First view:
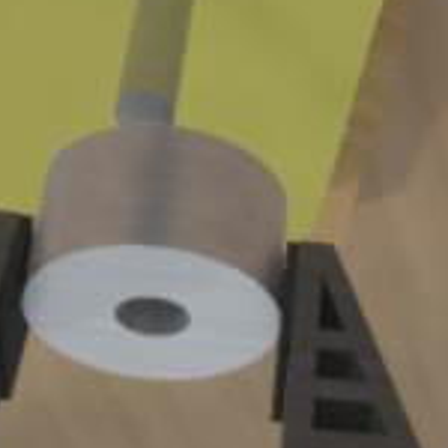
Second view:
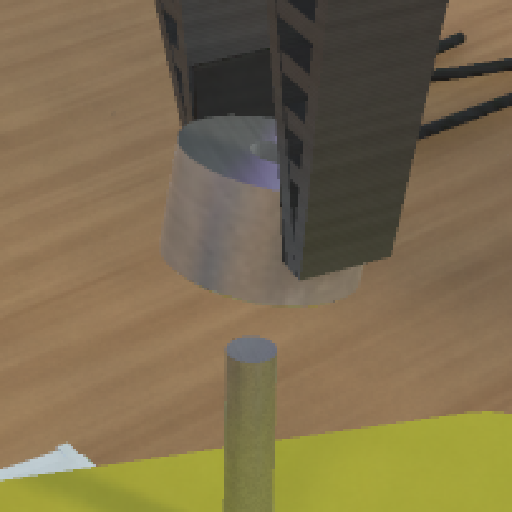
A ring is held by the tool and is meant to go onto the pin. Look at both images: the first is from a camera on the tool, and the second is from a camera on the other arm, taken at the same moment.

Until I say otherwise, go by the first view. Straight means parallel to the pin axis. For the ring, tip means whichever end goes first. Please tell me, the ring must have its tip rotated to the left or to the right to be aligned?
To the right.
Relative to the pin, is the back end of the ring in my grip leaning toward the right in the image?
Yes
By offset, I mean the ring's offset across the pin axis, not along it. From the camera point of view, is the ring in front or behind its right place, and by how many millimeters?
Behind, 1.9 mm
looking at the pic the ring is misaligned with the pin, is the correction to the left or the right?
to the left
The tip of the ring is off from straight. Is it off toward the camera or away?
toward
